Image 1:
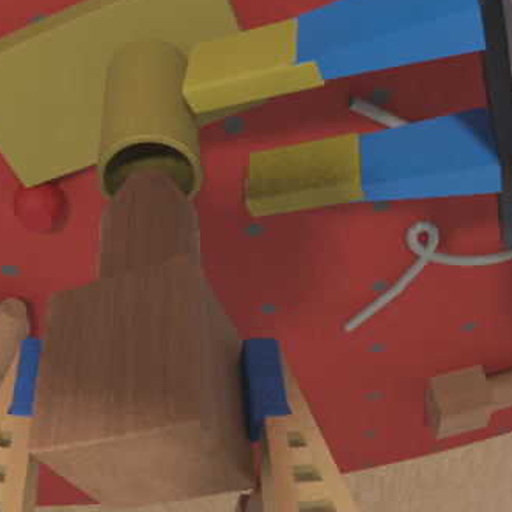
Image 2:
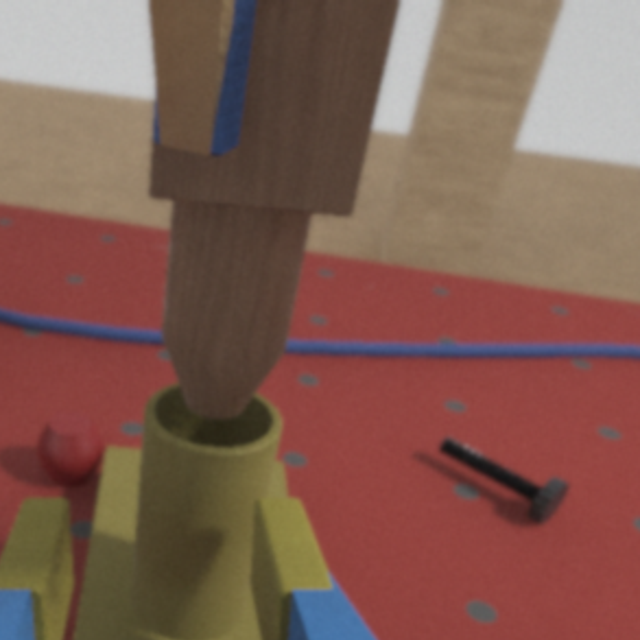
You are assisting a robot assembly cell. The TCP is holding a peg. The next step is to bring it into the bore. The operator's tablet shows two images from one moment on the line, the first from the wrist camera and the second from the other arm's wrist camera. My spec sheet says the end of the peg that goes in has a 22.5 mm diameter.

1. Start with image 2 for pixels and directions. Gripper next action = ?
It's lined up and straight, so guide it straight in.
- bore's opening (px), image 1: [149, 178]
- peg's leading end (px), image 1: [149, 185]
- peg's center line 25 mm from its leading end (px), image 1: [149, 259]
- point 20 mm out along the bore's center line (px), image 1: [148, 235]
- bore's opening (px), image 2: [213, 413]
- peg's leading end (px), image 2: [214, 403]
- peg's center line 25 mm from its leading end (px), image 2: [232, 276]
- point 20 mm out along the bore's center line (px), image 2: [226, 316]
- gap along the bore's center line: 0.24 cm
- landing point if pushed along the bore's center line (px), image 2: [213, 414]
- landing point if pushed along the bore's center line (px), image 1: [149, 178]
